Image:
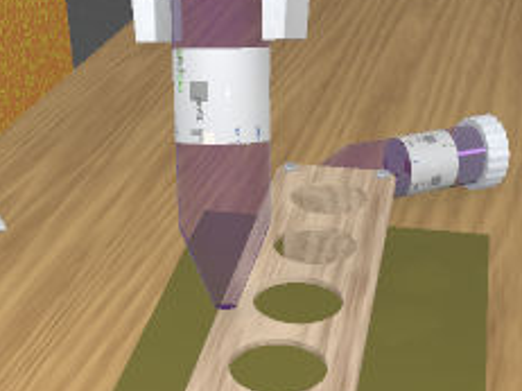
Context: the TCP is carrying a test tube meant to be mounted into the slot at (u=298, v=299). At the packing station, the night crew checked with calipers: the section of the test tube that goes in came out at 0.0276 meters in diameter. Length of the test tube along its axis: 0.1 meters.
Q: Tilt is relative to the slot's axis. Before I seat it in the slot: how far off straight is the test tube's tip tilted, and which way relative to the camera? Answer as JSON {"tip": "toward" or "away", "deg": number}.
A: {"tip": "toward", "deg": 18}

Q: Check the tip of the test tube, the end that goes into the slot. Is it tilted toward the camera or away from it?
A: Toward the camera

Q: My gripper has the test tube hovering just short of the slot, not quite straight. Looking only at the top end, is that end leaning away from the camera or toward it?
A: Away from the camera.

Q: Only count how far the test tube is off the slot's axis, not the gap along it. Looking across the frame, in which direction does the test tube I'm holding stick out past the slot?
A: To the left.

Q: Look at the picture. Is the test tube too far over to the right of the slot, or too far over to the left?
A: left

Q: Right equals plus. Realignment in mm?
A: 23 mm

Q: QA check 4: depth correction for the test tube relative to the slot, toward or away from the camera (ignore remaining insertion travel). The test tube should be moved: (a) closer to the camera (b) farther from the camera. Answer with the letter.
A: b

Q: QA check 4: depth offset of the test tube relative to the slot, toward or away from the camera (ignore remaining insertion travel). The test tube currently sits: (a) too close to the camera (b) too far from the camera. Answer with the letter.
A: a
